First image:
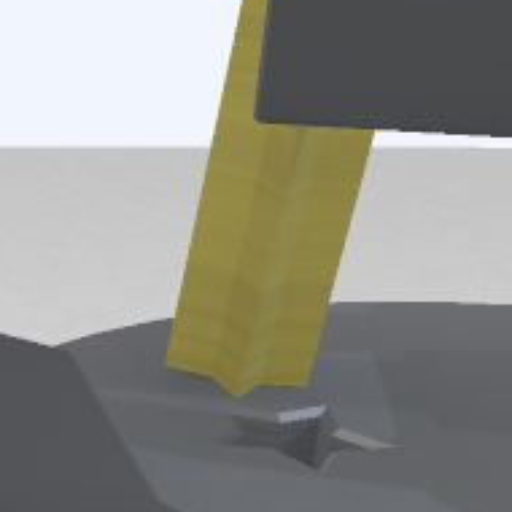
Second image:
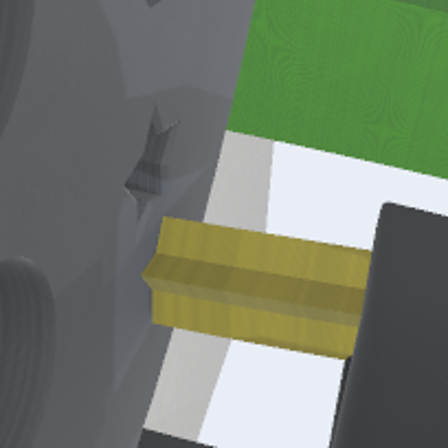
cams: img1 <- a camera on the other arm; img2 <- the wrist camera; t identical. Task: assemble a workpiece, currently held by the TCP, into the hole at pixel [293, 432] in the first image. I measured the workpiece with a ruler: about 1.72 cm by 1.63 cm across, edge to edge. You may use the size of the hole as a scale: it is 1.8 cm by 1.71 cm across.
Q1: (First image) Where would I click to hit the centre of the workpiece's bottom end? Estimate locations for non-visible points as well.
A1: (234, 366)
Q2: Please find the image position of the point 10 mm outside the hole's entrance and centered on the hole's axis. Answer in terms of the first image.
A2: (308, 348)
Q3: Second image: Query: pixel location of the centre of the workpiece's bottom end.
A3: (164, 268)
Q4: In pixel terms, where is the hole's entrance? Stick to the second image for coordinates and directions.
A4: (153, 171)
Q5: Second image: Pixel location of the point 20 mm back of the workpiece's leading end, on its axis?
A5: (280, 289)
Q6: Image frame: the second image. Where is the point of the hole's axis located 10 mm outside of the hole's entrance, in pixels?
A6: (217, 185)
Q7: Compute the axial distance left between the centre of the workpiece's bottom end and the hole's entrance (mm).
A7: 1.0 mm
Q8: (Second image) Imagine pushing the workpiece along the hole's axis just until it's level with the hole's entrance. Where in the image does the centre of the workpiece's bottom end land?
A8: (158, 266)
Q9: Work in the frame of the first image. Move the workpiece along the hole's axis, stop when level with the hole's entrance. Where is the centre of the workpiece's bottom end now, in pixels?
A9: (233, 374)
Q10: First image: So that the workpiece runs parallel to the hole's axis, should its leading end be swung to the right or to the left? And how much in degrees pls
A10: right, 5°
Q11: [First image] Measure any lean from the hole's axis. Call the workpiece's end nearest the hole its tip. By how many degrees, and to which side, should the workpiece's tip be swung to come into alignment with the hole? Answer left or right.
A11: 5 degrees, right
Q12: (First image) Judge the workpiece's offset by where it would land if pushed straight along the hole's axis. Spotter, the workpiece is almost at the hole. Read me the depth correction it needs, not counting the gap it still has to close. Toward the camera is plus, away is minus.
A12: +17.5 mm
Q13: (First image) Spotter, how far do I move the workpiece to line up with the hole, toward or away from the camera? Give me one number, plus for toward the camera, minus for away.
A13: +17.5 mm
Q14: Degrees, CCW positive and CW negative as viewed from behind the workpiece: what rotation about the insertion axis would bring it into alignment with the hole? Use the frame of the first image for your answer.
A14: 11°
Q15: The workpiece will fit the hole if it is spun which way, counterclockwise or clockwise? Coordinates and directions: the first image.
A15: counterclockwise
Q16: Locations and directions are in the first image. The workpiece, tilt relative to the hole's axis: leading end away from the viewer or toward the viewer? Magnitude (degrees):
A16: away, 5°
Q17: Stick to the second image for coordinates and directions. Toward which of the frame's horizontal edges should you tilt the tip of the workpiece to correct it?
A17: Toward the top edge
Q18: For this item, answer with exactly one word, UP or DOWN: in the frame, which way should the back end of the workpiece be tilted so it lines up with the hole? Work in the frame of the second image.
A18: DOWN
